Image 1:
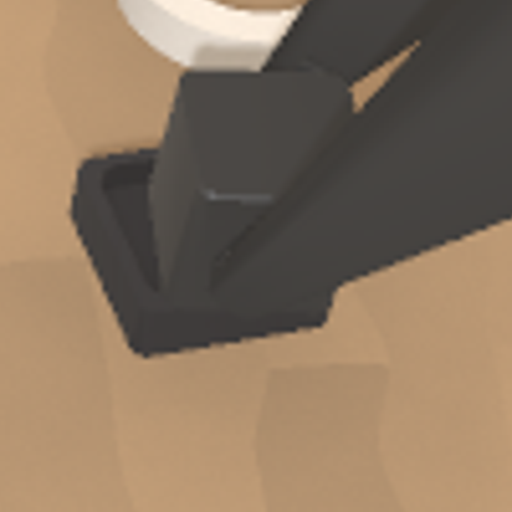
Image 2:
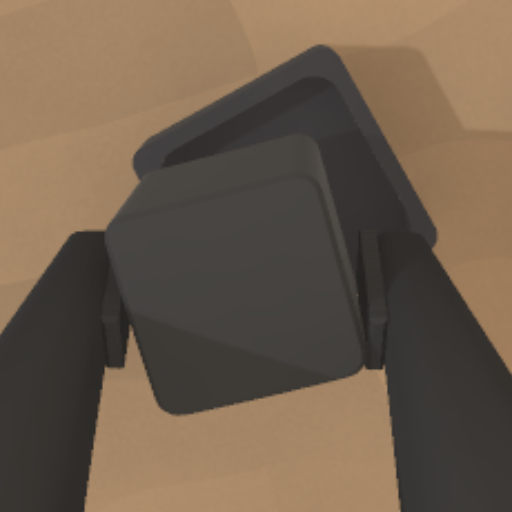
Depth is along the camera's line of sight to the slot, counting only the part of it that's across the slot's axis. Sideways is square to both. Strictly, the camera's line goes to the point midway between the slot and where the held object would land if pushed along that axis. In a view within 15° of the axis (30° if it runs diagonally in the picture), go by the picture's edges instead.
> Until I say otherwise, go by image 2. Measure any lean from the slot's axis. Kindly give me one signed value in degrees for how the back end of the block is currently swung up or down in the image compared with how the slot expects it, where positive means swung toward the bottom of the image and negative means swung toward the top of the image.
+2°
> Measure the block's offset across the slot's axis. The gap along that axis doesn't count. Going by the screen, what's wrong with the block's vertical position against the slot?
It's low
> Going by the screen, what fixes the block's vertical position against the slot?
Bring it higher
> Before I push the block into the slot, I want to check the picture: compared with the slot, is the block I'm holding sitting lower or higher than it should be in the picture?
lower
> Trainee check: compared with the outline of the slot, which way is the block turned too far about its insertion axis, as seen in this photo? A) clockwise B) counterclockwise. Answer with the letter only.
A
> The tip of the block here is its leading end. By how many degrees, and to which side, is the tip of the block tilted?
2° to the right
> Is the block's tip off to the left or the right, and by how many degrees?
The right, 2°
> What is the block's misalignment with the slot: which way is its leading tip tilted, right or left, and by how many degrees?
Right, 2 degrees
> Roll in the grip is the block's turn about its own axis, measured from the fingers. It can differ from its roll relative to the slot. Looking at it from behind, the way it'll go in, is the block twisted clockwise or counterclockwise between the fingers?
counterclockwise
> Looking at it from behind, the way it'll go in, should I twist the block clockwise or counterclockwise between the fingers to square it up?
clockwise
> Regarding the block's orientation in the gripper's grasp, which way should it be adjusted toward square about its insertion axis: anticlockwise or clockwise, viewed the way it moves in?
Clockwise
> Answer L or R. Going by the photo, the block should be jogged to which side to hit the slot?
R
